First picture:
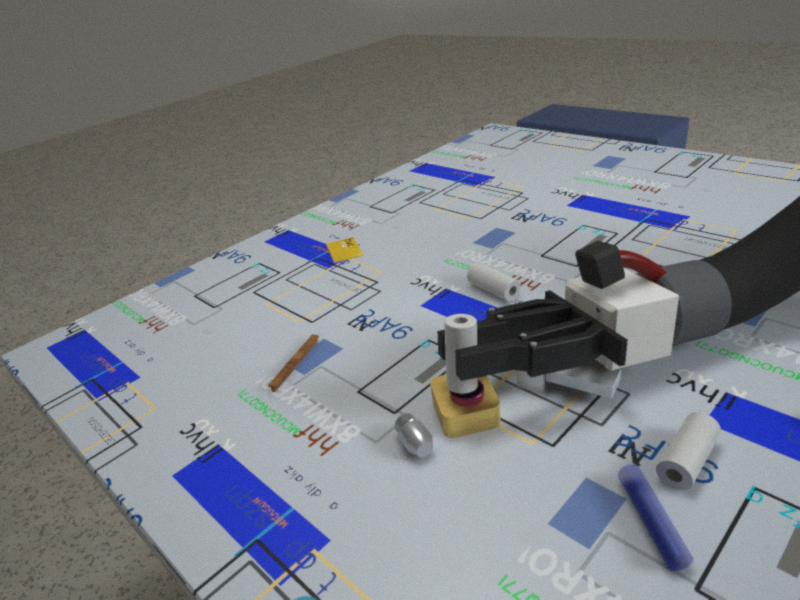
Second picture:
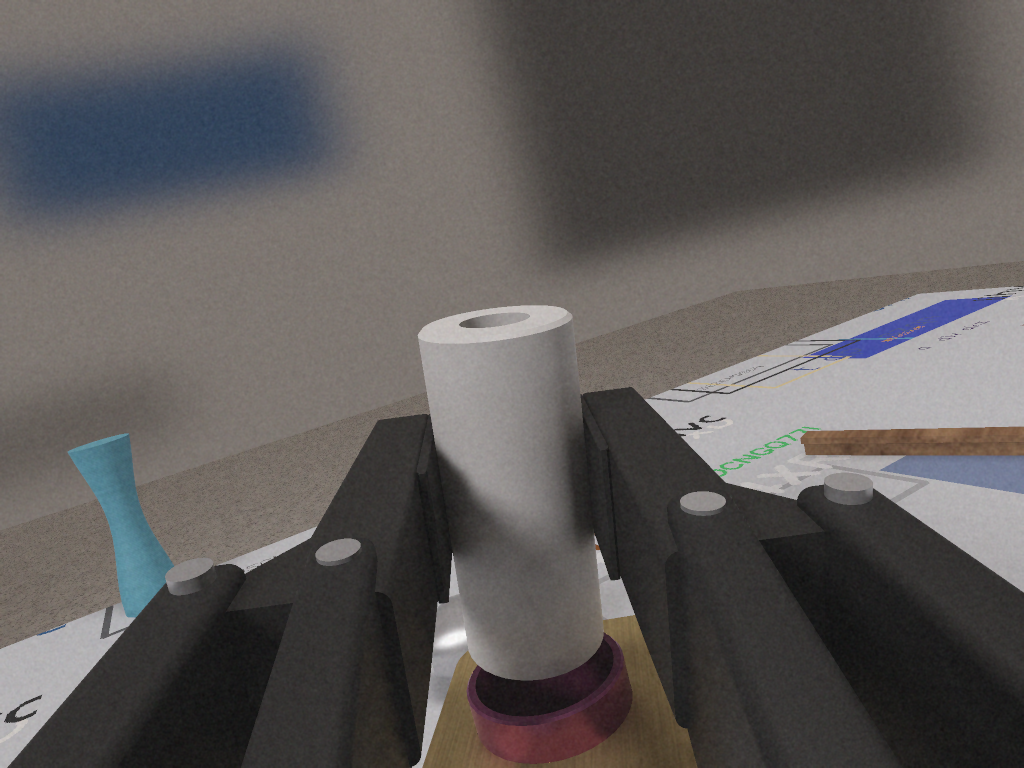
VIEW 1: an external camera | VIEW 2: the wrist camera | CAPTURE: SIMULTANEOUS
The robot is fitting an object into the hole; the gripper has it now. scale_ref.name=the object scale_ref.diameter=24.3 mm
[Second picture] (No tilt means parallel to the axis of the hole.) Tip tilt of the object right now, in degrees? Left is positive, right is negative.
+6°
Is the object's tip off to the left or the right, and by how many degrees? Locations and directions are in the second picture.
The left, 6°
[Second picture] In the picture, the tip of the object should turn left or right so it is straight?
right
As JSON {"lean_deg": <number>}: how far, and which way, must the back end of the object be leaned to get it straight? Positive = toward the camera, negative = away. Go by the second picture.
{"lean_deg": -7}
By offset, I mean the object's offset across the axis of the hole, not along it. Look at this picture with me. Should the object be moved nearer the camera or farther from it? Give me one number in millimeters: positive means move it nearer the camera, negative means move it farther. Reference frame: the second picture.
+3.8 mm
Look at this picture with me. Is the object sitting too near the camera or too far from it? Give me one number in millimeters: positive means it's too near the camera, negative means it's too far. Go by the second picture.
-3.8 mm
